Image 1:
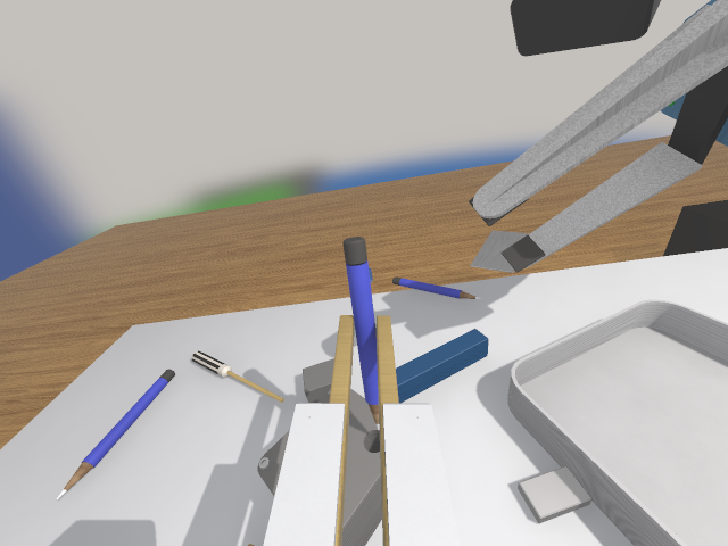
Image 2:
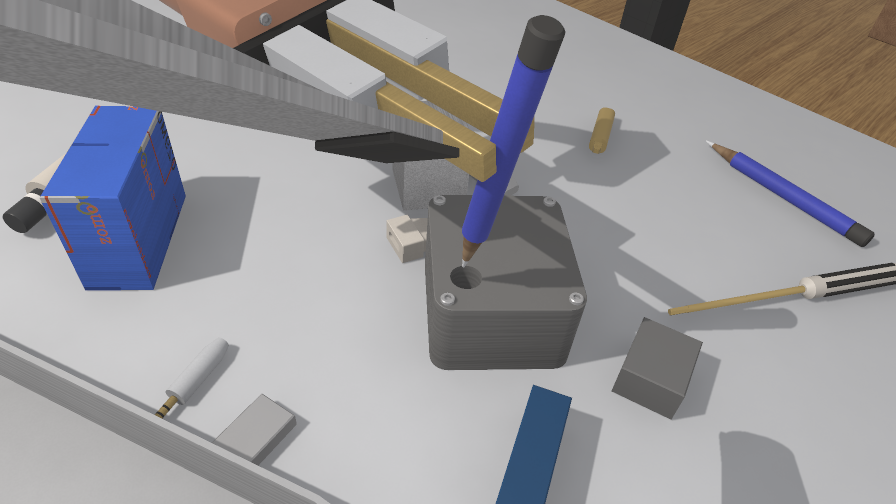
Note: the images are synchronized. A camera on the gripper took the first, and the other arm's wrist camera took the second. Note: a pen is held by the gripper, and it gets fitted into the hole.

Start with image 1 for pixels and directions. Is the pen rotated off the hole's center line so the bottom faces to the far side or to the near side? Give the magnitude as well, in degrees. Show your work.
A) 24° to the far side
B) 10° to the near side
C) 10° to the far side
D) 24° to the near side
If it were straight, the pen would be seen about 32° from end-on
It's seen about 42° from end-on
Its rear end leans 42 - 32 = 10° to the far side, so its bottom points to the near side
=> B
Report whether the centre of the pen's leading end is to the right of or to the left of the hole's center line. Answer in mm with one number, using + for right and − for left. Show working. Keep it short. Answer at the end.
Bottom at [378, 429], hole at [374, 441]
Gap along the axis ≈ 10.2 mm
Pushed straight in, it lands at [380, 438]
Its miss has a component of 6.5 px right
Scale that way ≈ 1.61 px/mm
Offset = 6.5 / 1.61 = 4.0 mm
=> 4.0
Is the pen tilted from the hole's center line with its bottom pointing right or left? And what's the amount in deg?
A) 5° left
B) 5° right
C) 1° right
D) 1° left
A
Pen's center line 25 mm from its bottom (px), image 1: [374, 396]
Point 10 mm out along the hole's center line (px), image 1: [372, 431]
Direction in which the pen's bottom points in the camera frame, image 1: [0.11, 0.94, 0.32]
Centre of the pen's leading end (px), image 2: [463, 266]
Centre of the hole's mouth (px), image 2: [466, 277]
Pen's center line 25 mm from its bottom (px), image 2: [475, 230]
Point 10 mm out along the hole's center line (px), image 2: [468, 261]
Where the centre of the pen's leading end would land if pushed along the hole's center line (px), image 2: [461, 282]
